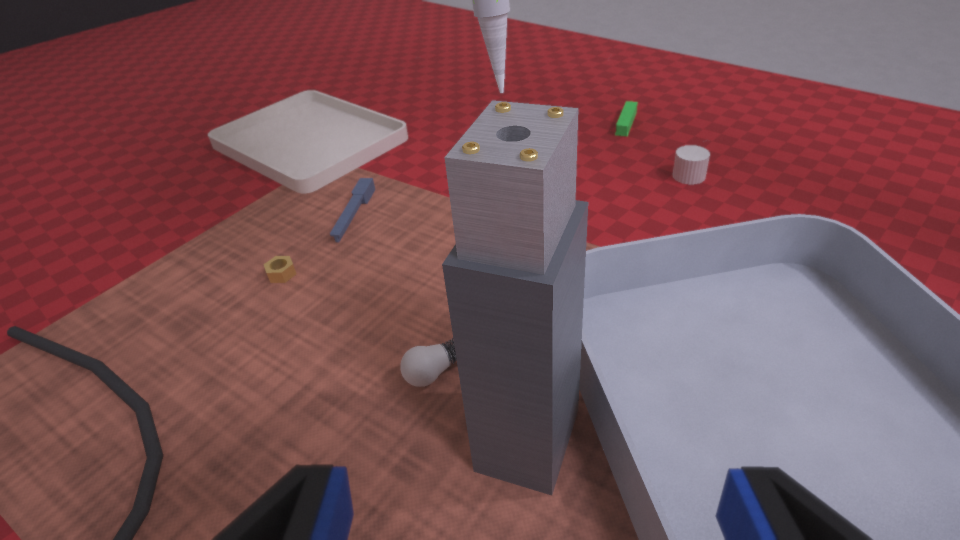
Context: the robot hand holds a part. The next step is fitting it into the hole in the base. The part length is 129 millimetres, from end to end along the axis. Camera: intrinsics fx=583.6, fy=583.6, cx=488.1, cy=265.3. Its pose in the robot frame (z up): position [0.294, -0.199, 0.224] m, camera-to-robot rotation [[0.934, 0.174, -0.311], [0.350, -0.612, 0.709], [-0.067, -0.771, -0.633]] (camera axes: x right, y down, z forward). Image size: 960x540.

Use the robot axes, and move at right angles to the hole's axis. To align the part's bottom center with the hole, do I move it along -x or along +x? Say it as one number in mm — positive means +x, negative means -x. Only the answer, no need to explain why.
+2.7
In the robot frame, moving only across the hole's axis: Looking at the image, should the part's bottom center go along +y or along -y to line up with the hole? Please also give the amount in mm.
+y, 0.3 mm
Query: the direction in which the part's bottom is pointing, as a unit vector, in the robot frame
[0.10, -0.08, -0.99]
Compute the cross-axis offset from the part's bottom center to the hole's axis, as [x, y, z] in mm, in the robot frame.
[2.7, 0.3, 0.0]
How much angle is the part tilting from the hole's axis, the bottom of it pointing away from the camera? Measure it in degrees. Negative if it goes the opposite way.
-6
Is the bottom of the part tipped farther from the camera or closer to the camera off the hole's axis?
closer
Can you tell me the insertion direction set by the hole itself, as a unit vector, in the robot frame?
[0.00, 0.00, -1.00]
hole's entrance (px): (513, 133)
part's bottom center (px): (501, 92)
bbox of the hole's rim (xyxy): [496, 125, 530, 141]
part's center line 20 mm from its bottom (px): (492, 13)
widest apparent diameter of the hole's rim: 35 px
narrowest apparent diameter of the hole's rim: 16 px
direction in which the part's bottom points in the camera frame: [0.13, 0.83, 0.54]
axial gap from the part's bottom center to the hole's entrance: 11.9 mm
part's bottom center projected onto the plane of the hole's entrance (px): (504, 133)
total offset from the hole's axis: 2.7 mm
